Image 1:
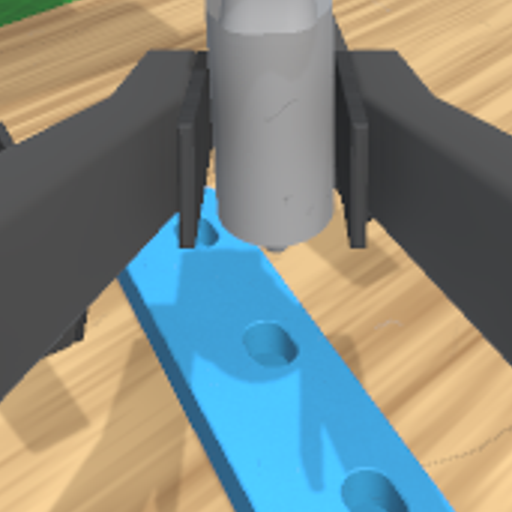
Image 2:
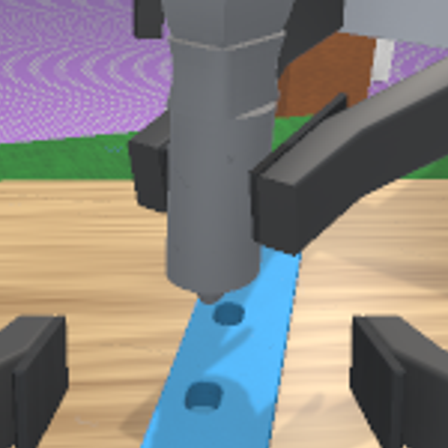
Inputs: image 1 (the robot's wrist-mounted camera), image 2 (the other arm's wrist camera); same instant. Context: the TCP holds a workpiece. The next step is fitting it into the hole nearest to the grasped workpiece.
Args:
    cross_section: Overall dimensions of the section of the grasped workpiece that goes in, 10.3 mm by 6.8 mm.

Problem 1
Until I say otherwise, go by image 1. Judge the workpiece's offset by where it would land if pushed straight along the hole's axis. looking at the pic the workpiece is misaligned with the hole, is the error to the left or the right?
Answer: to the right

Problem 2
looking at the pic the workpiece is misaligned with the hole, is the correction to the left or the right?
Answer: to the left

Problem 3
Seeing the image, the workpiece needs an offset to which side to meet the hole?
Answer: The left

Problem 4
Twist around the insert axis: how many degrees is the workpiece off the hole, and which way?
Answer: 25°, clockwise

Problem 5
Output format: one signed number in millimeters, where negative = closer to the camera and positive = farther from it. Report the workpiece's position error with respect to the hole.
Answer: -3.2

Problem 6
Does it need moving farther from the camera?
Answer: Yes.
